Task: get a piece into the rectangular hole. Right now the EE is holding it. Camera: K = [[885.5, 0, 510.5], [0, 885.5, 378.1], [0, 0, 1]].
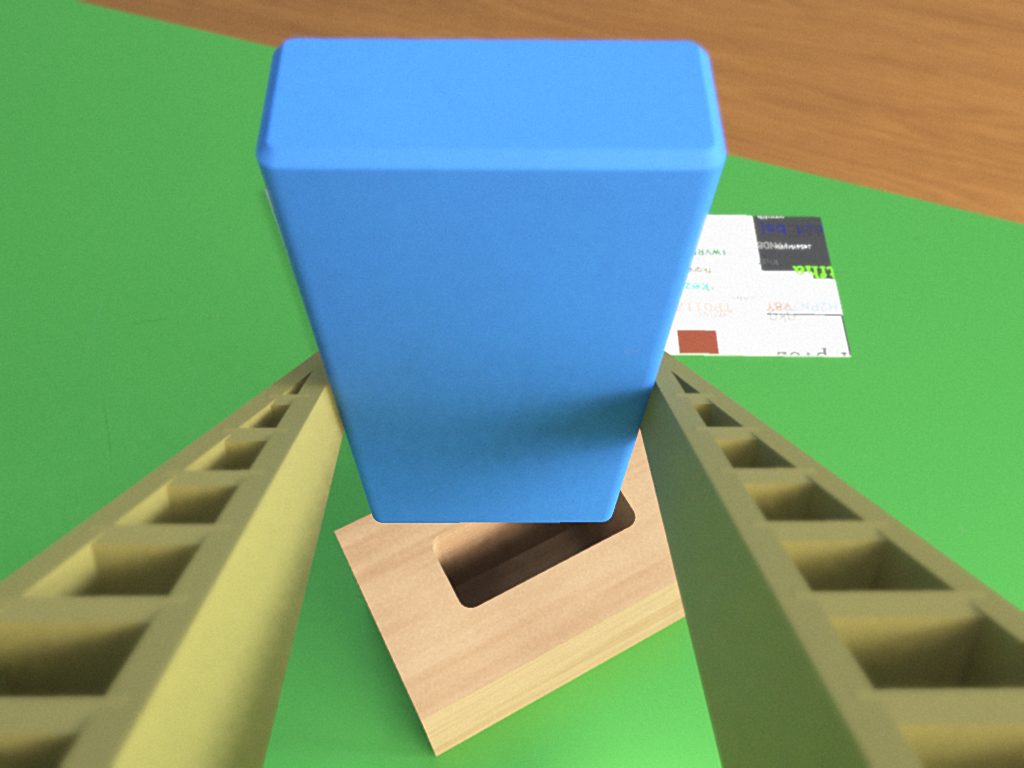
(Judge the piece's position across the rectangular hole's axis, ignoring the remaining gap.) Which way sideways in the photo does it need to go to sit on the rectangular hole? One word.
right
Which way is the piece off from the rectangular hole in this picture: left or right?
left
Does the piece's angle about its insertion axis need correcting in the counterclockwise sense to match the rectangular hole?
Yes.
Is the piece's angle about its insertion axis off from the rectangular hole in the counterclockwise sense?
No.
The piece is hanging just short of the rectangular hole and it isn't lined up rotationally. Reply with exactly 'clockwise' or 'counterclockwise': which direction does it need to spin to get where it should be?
counterclockwise
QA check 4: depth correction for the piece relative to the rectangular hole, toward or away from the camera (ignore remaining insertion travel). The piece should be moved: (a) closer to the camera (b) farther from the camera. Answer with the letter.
b
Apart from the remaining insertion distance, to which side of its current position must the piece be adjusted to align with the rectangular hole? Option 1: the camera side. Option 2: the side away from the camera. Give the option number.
2
